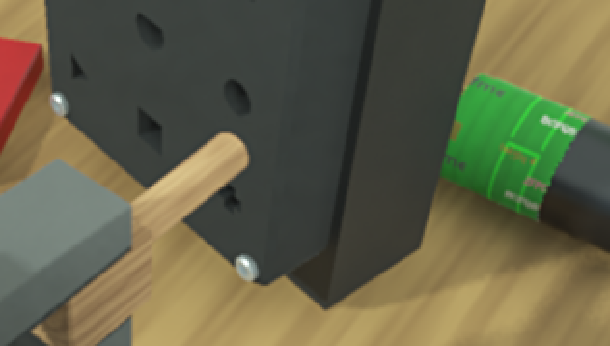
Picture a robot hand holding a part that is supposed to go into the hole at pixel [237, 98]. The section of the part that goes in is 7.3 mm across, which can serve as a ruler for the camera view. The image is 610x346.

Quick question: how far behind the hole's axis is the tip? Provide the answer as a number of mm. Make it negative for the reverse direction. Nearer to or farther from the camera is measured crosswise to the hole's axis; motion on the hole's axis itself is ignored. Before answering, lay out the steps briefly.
Tip at [234, 149], hole at [237, 98]
Gap along the axis ≈ 12.6 mm
Pushed straight in, it lands at [288, 118]
Its miss has a component of 35.6 px toward the viewer
Scale that way ≈ 3.07 px/mm
Offset = 35.6 / 3.07 = 11.6 mm
Answer: -11.6
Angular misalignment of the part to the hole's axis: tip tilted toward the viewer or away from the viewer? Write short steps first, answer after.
If it were straight, the part would be seen about 59° from end-on
It's seen about 52° from end-on
Its tail end leans 59 - 52 = 7° toward the viewer, so its tip points away from the viewer
Answer: Away
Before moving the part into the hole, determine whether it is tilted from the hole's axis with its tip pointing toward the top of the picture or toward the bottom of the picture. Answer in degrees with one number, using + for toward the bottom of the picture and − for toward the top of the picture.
-7
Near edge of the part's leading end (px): [243, 144]
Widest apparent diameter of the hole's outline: 41 px
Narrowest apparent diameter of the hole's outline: 22 px
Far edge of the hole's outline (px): [227, 104]
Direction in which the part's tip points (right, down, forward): [0.67, -0.58, 0.46]
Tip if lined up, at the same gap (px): [185, 127]
